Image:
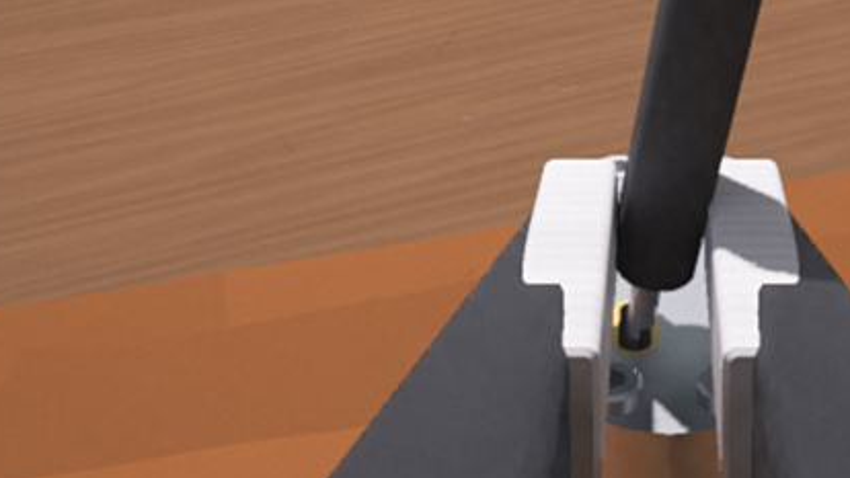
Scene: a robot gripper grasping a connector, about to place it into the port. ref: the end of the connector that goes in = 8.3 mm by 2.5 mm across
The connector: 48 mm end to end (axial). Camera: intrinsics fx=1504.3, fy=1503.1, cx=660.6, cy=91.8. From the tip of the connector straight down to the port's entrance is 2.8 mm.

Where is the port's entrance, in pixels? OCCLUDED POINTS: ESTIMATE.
(635, 326)
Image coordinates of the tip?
(642, 300)
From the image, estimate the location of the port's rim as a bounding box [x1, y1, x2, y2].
[617, 302, 652, 351]
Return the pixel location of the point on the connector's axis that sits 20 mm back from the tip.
(678, 137)
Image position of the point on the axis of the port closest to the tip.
(634, 300)
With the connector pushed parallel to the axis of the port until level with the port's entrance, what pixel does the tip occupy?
(642, 326)
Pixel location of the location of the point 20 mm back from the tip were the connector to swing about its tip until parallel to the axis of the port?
(641, 109)
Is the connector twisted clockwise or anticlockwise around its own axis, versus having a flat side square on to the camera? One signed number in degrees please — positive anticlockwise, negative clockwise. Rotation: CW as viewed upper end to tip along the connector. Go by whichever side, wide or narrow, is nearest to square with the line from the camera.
7
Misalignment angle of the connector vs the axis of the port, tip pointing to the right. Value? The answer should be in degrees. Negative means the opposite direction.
-9
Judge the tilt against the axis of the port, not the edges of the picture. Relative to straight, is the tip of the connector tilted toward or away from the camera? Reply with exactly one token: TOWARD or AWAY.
AWAY
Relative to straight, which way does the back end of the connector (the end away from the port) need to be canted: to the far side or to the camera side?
Far side
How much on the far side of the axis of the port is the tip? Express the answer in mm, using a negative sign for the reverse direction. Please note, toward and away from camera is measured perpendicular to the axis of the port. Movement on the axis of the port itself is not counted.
0.0
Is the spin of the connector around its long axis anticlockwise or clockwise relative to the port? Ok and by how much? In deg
0°
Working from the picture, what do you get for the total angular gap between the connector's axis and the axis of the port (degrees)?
16
